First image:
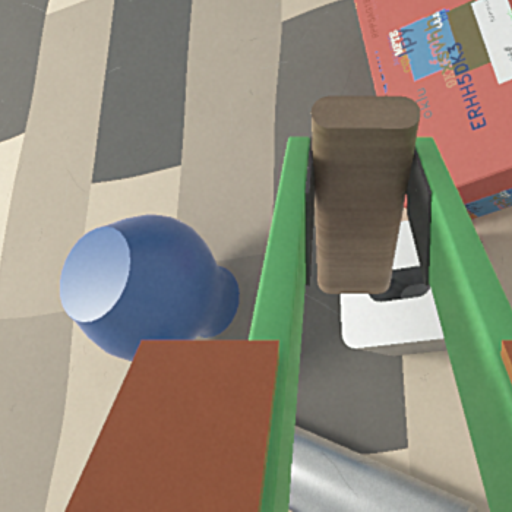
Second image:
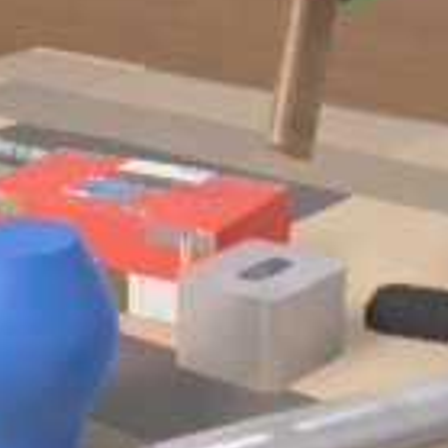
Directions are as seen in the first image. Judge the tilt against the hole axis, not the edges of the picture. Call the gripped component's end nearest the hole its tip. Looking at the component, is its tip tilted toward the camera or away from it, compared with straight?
away
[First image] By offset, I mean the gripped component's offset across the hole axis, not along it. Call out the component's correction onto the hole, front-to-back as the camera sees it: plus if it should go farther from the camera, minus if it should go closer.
+5.0 mm
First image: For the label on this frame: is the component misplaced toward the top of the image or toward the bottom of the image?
Bottom
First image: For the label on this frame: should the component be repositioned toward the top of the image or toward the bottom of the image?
Top
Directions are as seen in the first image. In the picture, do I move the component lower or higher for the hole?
Move it higher in the picture.
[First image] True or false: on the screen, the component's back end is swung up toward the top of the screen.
True
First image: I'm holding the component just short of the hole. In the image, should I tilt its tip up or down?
Up
